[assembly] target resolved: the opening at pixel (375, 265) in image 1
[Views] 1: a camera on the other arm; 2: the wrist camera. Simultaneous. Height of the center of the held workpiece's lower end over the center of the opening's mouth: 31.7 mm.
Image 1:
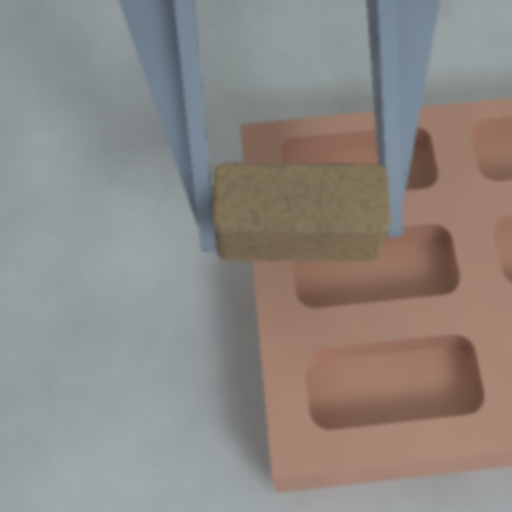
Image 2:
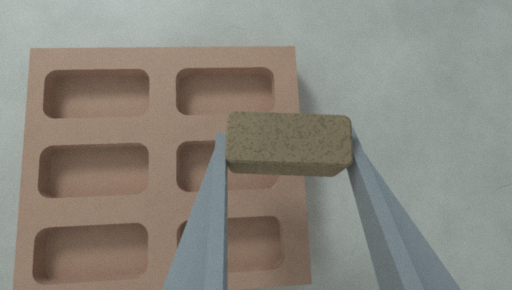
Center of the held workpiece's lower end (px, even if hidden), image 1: (298, 230)
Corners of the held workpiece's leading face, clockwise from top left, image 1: (220, 200), (374, 201), (377, 259), (220, 259)
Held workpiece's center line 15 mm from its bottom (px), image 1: (300, 209)
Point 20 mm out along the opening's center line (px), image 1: (378, 236)
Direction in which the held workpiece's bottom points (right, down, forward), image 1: [-0.06, 0.31, 0.95]
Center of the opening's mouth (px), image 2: (228, 164)
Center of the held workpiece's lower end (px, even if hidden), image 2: (283, 152)
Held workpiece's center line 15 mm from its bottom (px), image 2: (287, 143)
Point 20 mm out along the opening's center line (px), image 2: (228, 160)
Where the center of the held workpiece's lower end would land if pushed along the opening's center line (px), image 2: (274, 160)
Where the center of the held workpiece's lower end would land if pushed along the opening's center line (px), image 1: (301, 276)

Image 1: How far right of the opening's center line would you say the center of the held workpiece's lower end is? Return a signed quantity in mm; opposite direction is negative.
-25.7

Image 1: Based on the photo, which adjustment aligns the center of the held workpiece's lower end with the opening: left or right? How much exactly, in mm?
Right, 25.7 mm

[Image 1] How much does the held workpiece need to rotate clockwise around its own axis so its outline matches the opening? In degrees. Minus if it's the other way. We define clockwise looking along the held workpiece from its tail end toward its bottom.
-5.0

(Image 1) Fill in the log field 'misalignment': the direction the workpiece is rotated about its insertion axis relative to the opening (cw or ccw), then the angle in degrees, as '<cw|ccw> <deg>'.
cw 5.0

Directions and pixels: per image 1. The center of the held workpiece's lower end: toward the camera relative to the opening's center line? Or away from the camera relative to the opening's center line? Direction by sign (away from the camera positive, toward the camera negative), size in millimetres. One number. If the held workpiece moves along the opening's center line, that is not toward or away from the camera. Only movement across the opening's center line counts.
-5.3

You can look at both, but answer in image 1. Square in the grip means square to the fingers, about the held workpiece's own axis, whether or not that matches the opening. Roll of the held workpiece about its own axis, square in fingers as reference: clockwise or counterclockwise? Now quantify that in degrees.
Clockwise, 5.0 degrees

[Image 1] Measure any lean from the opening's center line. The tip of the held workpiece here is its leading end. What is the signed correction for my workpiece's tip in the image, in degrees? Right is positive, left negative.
4.1°

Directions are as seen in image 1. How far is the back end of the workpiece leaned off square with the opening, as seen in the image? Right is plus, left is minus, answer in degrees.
4.1°

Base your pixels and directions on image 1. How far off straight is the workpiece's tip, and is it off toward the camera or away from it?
6.1°, away from the camera

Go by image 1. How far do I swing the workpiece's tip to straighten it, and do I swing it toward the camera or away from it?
6.1°, toward the camera
